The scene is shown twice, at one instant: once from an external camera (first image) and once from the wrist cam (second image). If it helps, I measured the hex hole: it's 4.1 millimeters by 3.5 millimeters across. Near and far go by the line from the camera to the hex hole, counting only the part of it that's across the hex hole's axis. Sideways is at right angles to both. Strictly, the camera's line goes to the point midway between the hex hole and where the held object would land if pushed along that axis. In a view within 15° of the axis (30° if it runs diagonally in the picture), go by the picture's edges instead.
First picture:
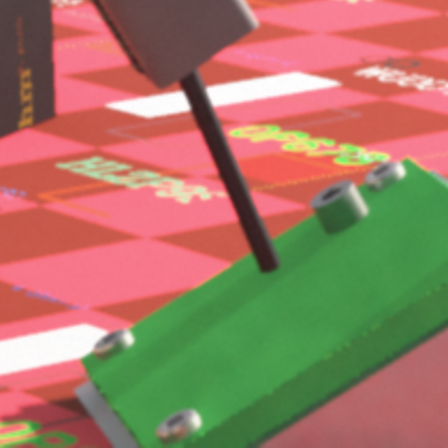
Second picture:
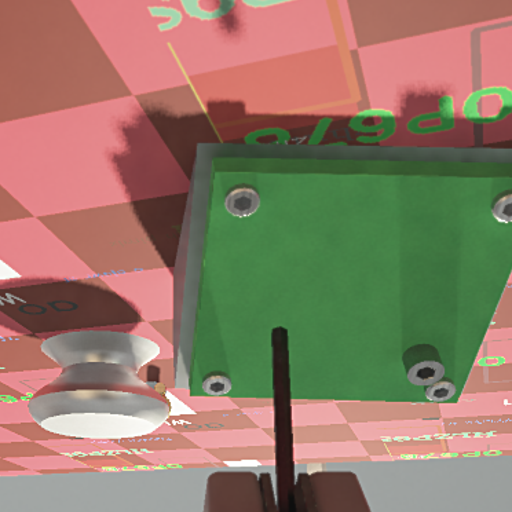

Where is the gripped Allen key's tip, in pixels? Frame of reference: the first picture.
(271, 268)
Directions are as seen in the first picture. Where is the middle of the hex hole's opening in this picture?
(331, 193)
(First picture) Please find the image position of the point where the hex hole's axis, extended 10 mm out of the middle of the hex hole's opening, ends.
(300, 138)
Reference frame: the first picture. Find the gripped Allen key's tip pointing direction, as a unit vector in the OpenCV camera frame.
[0.36, 0.88, 0.31]
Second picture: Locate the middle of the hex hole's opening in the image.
(426, 373)
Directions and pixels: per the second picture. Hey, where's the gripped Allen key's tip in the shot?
(279, 331)
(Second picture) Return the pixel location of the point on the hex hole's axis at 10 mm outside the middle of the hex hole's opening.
(438, 410)
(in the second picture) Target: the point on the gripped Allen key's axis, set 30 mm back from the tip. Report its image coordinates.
(284, 466)
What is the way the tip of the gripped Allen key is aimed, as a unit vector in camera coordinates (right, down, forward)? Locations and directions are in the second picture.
[0.12, -0.72, 0.68]
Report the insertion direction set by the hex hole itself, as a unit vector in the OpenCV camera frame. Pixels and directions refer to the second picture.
[0.04, -0.66, 0.75]
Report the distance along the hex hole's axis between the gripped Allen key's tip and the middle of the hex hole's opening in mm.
5.7 mm
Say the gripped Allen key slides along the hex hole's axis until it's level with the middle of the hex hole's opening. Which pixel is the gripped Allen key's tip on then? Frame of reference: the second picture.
(275, 310)
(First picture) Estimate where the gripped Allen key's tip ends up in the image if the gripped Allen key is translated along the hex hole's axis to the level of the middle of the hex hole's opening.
(290, 301)
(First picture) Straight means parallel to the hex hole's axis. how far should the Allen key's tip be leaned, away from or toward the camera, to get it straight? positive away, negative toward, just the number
-4°
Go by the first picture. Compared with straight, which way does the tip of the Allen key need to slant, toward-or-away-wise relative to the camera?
Toward the camera
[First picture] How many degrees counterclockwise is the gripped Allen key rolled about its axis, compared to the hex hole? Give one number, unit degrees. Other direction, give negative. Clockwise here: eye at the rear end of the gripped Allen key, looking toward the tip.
0
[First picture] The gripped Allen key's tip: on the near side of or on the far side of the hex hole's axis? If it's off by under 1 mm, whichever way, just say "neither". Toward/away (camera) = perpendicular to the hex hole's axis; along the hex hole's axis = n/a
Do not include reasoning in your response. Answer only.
Near side
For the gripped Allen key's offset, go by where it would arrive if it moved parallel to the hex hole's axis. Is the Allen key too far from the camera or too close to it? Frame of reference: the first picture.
Too close to the camera, by 34.8 mm.
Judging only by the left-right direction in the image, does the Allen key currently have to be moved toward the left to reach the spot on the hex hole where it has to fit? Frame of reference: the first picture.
No
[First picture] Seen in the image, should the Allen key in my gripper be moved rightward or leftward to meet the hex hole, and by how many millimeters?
Rightward, 13.1 mm
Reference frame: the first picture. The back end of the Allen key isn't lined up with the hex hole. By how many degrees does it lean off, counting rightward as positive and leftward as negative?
+6°
